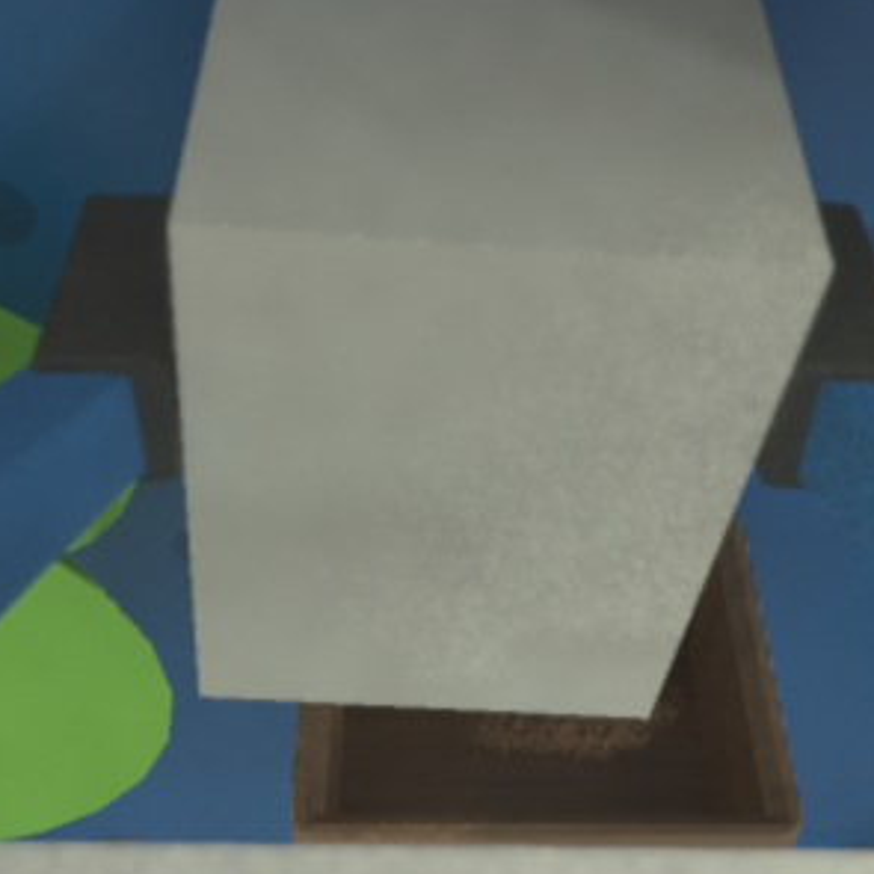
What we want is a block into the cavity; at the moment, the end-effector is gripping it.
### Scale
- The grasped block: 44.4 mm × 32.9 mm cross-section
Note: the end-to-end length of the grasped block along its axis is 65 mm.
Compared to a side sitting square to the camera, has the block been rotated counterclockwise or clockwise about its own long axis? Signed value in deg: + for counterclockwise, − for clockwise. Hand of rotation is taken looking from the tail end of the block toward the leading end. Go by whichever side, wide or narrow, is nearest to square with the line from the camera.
7
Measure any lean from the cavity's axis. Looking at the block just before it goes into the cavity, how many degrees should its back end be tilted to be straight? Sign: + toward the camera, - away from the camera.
-3°
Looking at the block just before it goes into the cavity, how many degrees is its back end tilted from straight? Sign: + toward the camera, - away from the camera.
+3°
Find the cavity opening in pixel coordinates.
(537, 654)
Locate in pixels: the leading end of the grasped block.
(428, 561)
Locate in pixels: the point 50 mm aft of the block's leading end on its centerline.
(478, 231)
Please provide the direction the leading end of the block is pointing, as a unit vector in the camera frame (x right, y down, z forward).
[-0.09, 0.72, 0.69]
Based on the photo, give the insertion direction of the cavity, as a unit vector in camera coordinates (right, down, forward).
[-0.01, 0.76, 0.65]
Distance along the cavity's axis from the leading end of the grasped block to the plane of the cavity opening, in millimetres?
17 mm
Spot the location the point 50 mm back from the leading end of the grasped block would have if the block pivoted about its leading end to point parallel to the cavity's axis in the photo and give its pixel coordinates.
(432, 209)
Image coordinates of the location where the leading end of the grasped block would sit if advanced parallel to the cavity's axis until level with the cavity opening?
(427, 649)
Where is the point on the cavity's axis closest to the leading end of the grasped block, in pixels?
(546, 566)
